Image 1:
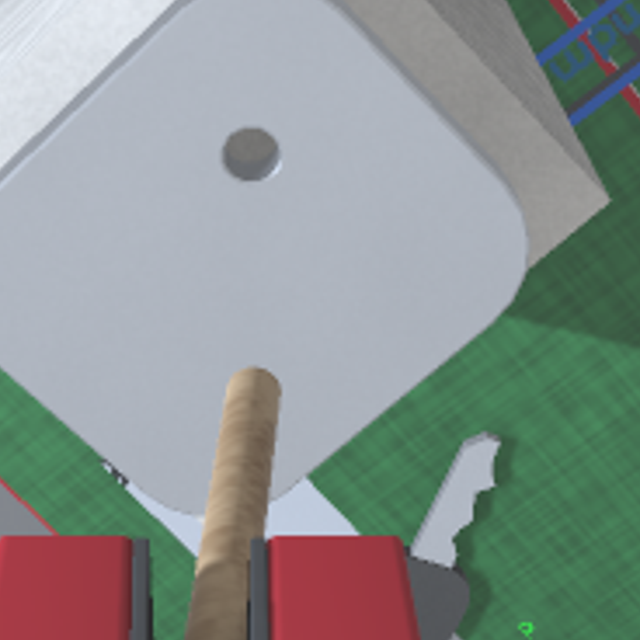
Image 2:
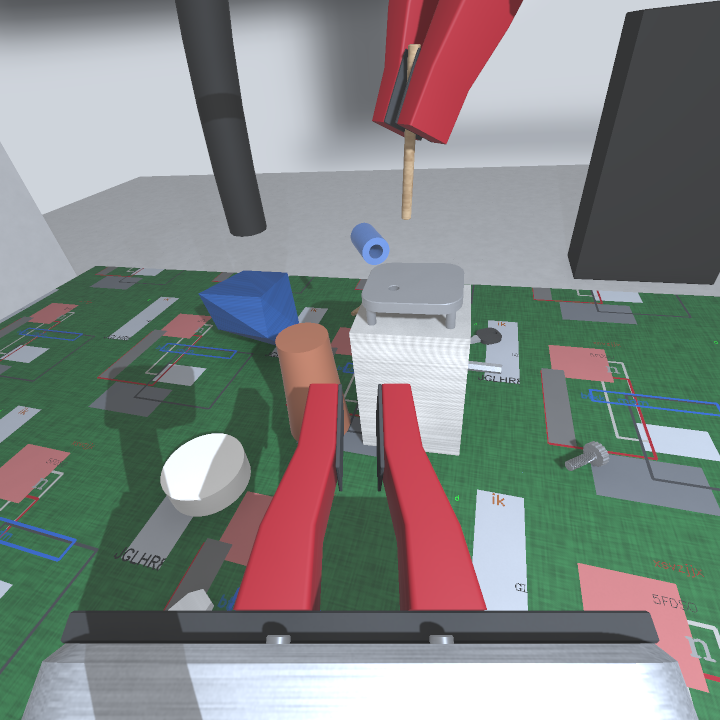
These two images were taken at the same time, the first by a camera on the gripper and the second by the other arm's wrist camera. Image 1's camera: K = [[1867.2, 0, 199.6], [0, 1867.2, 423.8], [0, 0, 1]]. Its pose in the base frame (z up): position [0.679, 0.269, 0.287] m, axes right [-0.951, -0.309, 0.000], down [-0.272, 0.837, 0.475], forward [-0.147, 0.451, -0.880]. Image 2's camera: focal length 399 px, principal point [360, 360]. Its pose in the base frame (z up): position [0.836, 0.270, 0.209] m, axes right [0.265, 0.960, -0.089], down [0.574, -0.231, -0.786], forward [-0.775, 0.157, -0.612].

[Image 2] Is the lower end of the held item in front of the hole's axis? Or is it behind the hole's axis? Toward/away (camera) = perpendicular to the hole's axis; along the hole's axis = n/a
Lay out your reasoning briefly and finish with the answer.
Image 2: leading end at [406, 218], hole at [393, 287]
Image 1: leading end at [254, 389], hole at [251, 156]
Let g be the gap along the axis, d the offset away from image 2's camera, and s the offset to the right in image 2
s ≈ 7.2 mm
In image 2 it looks 33.1 mm out along the axis: 0.88 g + 0.47 d - 0.01 s = 33.1
In image 1 it looks -1.2 mm across the axis (right is positive): 0.75 d - 0.67 s = -1.2
Solving: g = 35.1 mm, d = 4.8 mm
So: Behind
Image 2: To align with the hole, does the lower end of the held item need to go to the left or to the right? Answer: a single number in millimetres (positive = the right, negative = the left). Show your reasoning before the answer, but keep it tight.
Leading end at [406, 218], hole at [393, 287]
Gap along the axis ≈ 35.0 mm
Pushed straight in, it lands at [407, 283]
Its miss has a component of 13.5 px to the right
Scale that way ≈ 1.87 px/mm
Offset = 13.5 / 1.87 = 7.2 mm
So: -7.2
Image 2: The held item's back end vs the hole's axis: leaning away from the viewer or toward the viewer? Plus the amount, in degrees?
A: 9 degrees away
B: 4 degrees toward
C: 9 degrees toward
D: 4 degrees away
B
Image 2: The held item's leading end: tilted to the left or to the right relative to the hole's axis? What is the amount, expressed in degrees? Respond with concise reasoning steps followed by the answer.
Leading end at [406, 218]
50 mm back along its center line: [412, 96]
If it were straight, that would be at [403, 96]
The difference has a component of 7.9 px to the right
At about 2.48 px/mm, that's 7.9 / 2.48 = 3.2 mm
Its back end leans asin(3.2 / 50) = 4° that way, so its leading end points to the left
So: Left, 4 degrees
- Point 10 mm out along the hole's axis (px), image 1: [254, 192]
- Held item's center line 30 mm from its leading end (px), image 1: [227, 579]
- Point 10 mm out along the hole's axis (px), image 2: [393, 270]
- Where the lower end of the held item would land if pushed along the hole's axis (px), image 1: [245, 235]
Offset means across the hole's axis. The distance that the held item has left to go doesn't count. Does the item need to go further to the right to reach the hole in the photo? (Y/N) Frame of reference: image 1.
Y
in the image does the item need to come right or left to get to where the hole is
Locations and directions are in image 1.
right
